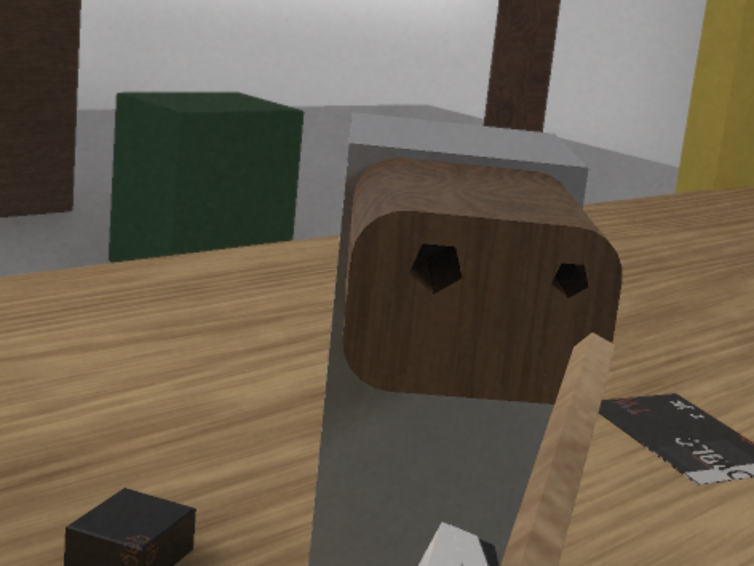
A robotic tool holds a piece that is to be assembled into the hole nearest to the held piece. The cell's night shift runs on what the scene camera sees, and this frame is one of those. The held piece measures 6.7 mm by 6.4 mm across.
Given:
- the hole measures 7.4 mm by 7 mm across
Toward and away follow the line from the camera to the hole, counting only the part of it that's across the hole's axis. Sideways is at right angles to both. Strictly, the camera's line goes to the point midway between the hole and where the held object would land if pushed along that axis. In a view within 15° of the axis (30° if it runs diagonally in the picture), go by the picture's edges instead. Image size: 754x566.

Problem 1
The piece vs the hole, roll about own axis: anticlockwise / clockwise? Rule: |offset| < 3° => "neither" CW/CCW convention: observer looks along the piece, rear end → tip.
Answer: Clockwise

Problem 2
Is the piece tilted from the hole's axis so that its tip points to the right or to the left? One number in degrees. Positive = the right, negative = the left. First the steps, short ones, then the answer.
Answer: Tip at [595, 352]
50 mm back along its center line: [542, 532]
If it were straight, that would be at [677, 497]
The difference has a component of 135.1 px to the left
At about 8.26 px/mm, that's 135.1 / 8.26 = 16.4 mm
Its rear end leans asin(16.4 / 50) = 19° that way, so its tip points to the right
Answer: 19
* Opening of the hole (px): [570, 279]
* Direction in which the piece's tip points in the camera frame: [0.23, -0.34, 0.91]

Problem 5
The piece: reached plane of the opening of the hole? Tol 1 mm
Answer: No
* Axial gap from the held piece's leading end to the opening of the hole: 37.0 mm
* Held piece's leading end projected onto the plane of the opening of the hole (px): [557, 285]
